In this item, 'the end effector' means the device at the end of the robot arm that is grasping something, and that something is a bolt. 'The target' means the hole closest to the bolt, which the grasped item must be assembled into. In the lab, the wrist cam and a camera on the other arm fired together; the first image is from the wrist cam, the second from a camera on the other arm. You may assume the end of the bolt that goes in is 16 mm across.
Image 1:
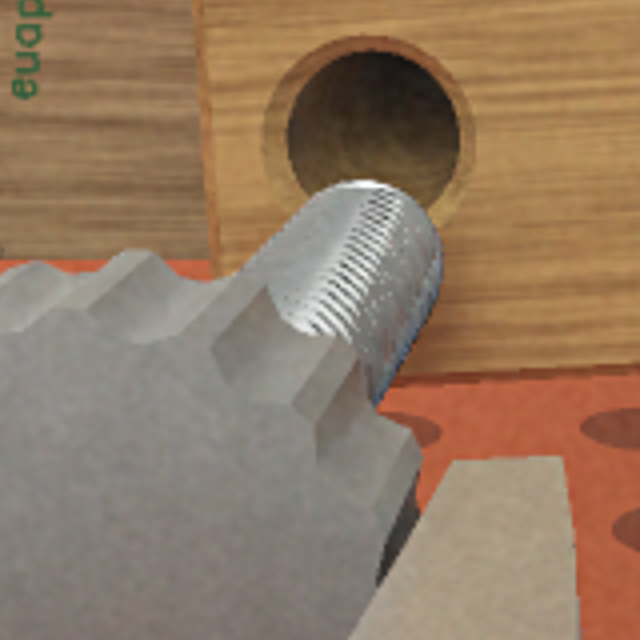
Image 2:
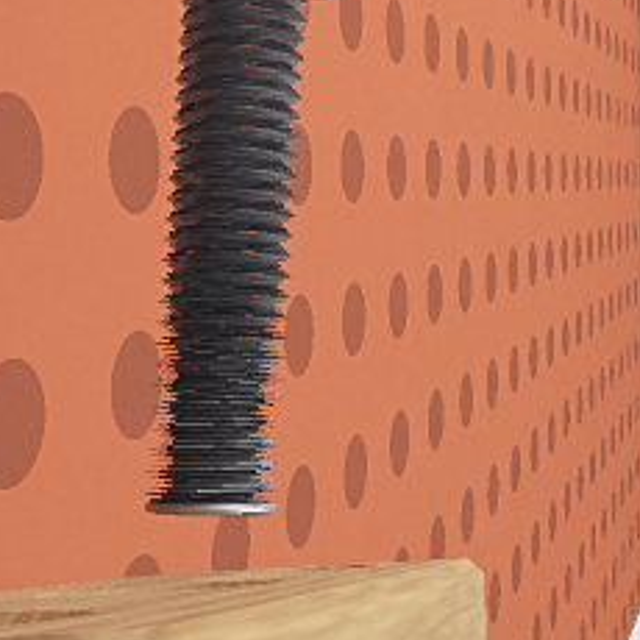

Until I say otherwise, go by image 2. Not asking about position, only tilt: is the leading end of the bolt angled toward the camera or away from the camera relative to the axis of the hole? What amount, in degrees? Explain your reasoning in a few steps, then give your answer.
Leading end at [210, 512]
50 mm back along its center line: [237, 108]
If it were straight, that would be at [213, 114]
The difference has a component of 8.3 px toward the camera
At about 2.27 px/mm, that's 8.3 / 2.27 = 3.7 mm
Its rear end leans asin(3.7 / 50) = 4° that way, so its leading end points away from the camera
Final answer: 4° away
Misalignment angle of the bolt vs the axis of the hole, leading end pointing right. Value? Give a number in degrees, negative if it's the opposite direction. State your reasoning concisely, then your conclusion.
Leading end at [210, 512]
50 mm back along its center line: [237, 108]
If it were straight, that would be at [213, 114]
The difference has a component of 24.7 px right
At about 8.02 px/mm, that's 24.7 / 8.02 = 3.1 mm
Its rear end leans asin(3.1 / 50) = 4° that way, so its leading end points left
Final answer: -4
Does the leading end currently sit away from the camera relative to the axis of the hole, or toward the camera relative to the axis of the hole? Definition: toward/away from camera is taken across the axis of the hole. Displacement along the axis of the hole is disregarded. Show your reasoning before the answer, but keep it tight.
Image 2: leading end at [210, 512], hole at [287, 570]
Image 1: leading end at [363, 263], hole at [368, 144]
Let g be the gap along the axis, d the offset away from image 2's camera, and s the offset to the right in image 2
s ≈ -9.1 mm
In image 2 it looks 7.2 mm out along the axis: 1.0 g + 0.02 d = 7.2
In image 1 it looks 8.3 mm out along the axis: 0.34 g + 0.82 d - 0.46 s = 8.3
Solving: g = 7.2 mm, d = 2.0 mm
Final answer: away
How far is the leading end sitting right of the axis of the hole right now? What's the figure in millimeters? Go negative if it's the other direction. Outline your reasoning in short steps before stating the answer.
Leading end at [210, 512], hole at [287, 570]
Gap along the axis ≈ 7.2 mm
Pushed straight in, it lands at [209, 574]
Its miss has a component of 78.1 px left
Scale that way ≈ 8.62 px/mm
Offset = 78.1 / 8.62 = 9.1 mm
Final answer: -9.1
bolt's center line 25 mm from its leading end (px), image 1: [306, 340]
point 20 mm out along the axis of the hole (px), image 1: [315, 206]
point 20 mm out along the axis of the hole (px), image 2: [286, 400]
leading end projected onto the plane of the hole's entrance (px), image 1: [380, 239]
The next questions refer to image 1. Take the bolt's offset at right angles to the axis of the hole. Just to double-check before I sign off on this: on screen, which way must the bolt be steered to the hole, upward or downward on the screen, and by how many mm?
Upward, 9.2 mm
